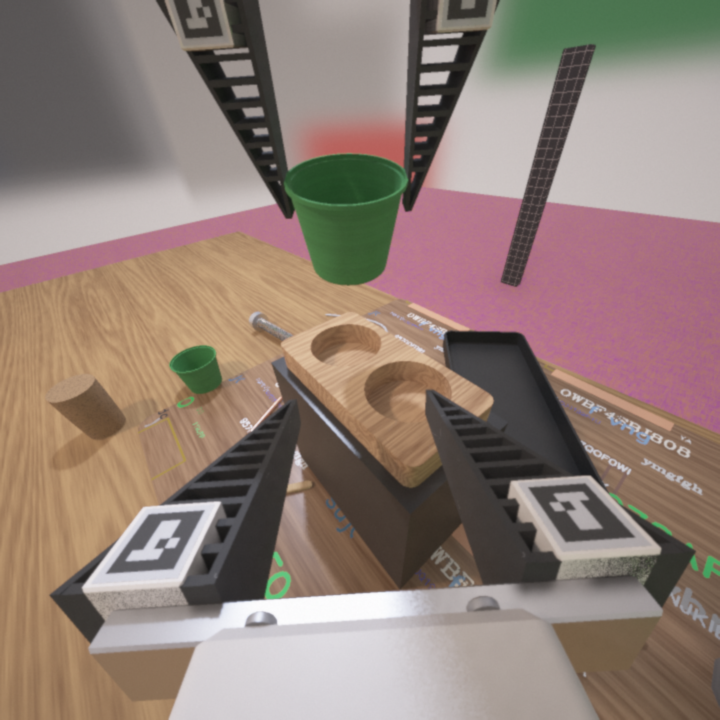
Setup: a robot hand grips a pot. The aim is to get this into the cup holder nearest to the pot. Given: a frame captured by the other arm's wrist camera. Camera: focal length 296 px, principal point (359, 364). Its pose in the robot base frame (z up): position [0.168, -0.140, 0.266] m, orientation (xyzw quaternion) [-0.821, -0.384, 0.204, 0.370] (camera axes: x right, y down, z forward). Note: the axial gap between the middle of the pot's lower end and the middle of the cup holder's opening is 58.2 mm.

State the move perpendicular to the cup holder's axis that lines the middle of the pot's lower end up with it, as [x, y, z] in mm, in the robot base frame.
[-6.6, -3.6, 0.0]
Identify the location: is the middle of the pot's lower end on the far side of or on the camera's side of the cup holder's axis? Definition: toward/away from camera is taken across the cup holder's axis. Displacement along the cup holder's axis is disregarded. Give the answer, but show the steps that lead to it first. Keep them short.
Leading end at (349, 262), cup holder at (345, 343)
Gap along the axis ≈ 58.2 mm
Pushed straight in, it lands at (355, 345)
Its miss has a component of 2.9 px towards the camera
Scale that way ≈ 0.85 px/mm
Offset = 2.9 / 0.85 = 3.4 mm
So: camera's side
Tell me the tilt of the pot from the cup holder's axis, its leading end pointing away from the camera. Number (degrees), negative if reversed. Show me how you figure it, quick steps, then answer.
If it were straight, the pot would be seen about 69° from end-on
It's seen about 56° from end-on
Its back end leans 69 - 56 = 13° towards the camera, so its leading end points away from the camera
So: 13
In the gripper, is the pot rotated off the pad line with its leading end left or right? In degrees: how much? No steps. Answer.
left, 2°
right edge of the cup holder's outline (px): (381, 340)
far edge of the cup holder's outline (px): (344, 324)
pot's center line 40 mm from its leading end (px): (346, 185)
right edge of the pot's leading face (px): (386, 260)
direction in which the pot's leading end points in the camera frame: [0.01, 0.60, 0.80]
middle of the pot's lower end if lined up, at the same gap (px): (337, 260)
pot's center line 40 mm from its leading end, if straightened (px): (343, 179)
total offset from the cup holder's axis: 7.6 mm
